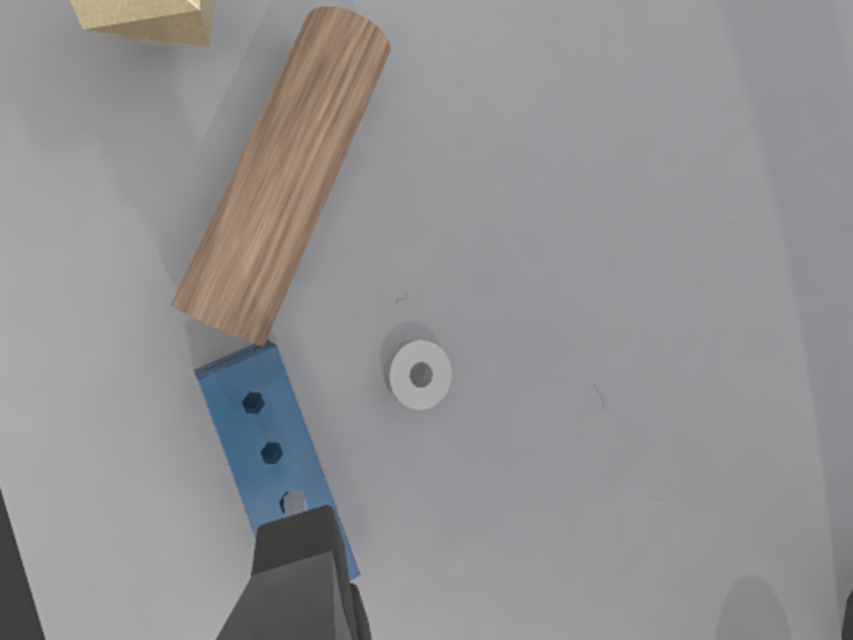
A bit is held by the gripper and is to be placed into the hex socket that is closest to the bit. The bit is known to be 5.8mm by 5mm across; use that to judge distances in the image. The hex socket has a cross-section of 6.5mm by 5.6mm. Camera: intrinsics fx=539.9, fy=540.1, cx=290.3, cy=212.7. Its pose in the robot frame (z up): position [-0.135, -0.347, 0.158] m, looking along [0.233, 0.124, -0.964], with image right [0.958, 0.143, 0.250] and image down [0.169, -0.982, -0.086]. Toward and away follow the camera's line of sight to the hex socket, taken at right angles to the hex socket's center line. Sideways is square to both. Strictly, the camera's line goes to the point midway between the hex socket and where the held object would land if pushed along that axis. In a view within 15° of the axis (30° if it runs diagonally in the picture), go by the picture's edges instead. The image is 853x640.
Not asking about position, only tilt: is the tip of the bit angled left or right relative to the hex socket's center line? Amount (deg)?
right, 12 deg

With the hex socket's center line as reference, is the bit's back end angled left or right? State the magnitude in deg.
left, 12 deg

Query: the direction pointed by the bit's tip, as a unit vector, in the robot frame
[0.18, 0.13, -0.98]

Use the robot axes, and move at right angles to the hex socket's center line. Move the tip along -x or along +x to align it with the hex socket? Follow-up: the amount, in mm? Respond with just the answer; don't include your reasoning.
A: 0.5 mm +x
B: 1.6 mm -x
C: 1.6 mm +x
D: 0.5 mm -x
C

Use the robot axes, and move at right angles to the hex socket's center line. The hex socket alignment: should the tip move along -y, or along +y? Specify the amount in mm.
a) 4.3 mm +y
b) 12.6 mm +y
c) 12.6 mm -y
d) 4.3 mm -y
d

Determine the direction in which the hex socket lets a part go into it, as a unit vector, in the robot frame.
[0.00, 0.00, -1.00]

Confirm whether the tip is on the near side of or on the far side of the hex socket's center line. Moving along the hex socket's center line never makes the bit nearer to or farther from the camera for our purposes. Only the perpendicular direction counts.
near side

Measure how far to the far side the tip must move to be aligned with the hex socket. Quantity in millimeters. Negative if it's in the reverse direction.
4.3

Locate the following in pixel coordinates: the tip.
(294, 499)

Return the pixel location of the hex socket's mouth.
(290, 502)

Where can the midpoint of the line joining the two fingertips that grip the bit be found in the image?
(312, 576)

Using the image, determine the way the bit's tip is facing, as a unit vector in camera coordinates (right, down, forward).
[-0.06, -0.01, 1.00]

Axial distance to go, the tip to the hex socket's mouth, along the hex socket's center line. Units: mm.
8.4 mm

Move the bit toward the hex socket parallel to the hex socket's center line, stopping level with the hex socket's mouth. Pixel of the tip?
(286, 485)
